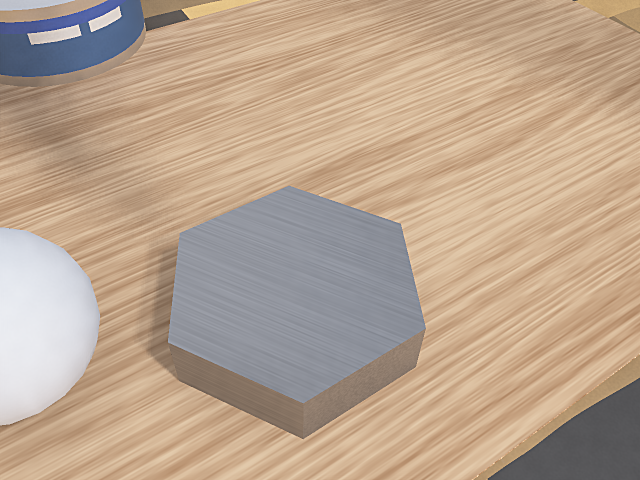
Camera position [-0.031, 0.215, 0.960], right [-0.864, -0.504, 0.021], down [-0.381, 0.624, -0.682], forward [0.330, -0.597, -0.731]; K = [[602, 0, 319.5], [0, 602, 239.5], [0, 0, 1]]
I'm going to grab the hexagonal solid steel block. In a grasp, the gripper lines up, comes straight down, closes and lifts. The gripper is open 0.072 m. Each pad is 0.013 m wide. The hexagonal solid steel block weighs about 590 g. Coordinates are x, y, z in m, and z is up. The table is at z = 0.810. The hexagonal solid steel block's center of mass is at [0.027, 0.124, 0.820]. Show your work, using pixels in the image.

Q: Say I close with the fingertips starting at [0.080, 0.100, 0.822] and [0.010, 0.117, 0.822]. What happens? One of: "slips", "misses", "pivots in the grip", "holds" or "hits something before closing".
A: Open fingertips: [201, 183] and [360, 301]
Their height above the table: 0.012 m
Way in: a finger hits the hexagonal solid steel block at [376, 275].
Answer: hits something before closing
